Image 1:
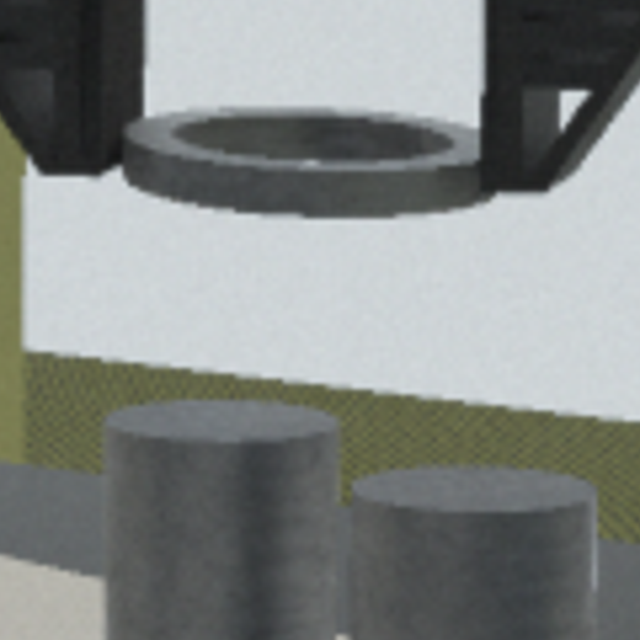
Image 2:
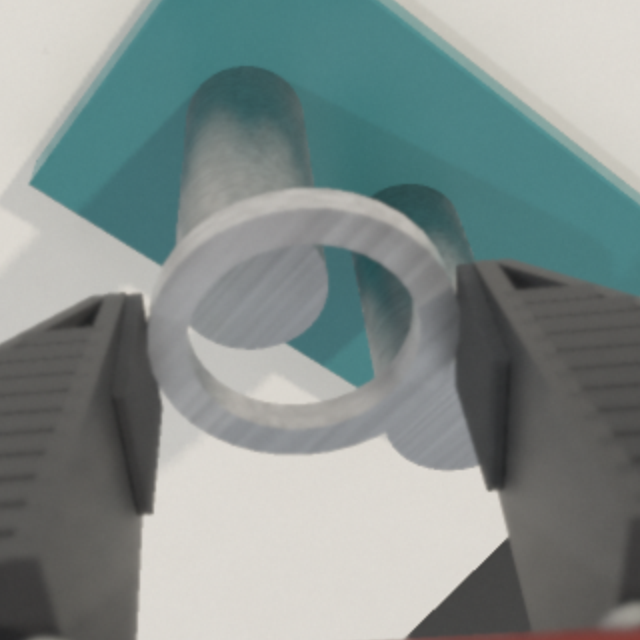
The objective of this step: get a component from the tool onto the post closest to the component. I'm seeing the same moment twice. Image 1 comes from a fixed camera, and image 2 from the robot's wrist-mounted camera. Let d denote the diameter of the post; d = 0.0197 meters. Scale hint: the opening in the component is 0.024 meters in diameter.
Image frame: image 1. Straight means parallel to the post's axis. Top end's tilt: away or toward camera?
toward

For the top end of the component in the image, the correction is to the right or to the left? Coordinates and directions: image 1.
left

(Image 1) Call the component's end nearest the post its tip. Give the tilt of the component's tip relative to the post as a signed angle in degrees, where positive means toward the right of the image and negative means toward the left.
-2°

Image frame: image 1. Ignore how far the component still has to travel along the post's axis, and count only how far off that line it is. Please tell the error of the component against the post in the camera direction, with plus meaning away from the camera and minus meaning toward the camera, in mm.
+6.8 mm

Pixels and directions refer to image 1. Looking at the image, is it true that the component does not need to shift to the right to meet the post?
Yes

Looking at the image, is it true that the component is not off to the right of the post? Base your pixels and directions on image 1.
No
